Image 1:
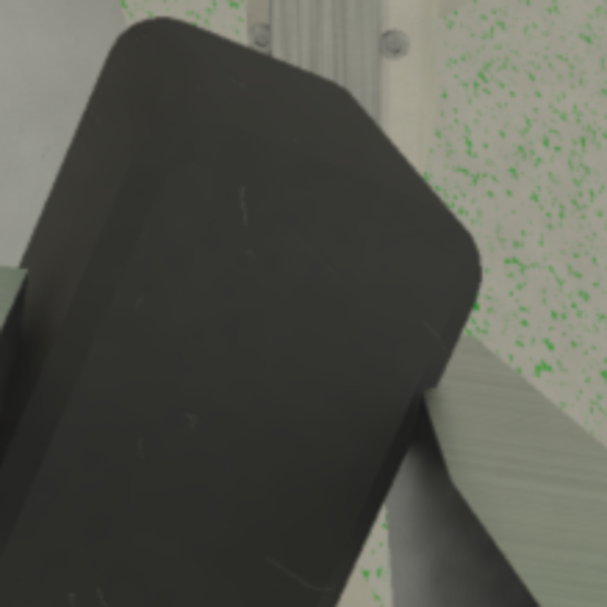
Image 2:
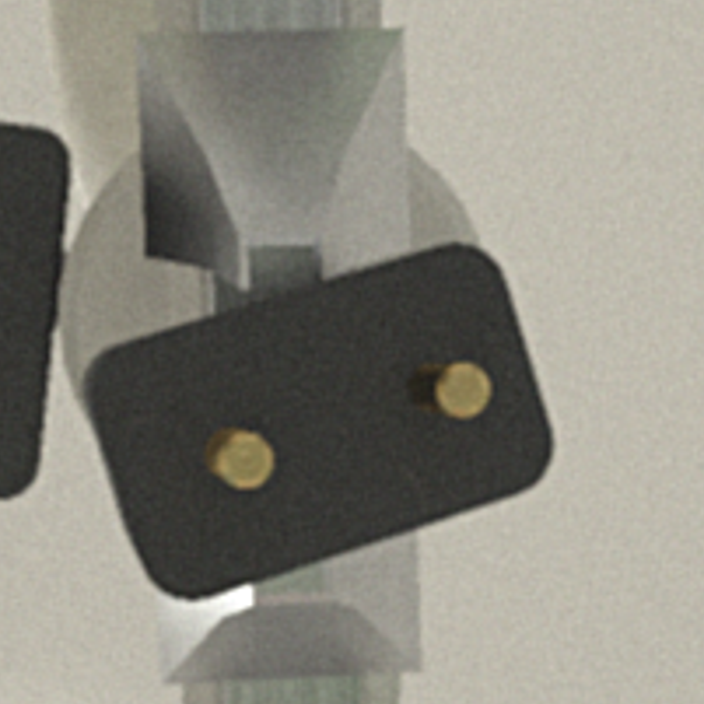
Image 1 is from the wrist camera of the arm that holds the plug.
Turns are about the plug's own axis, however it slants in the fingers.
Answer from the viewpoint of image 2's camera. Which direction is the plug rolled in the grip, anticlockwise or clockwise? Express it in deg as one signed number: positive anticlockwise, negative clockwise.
15
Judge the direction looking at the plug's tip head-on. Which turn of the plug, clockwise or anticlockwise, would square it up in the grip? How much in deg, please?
15 degrees clockwise
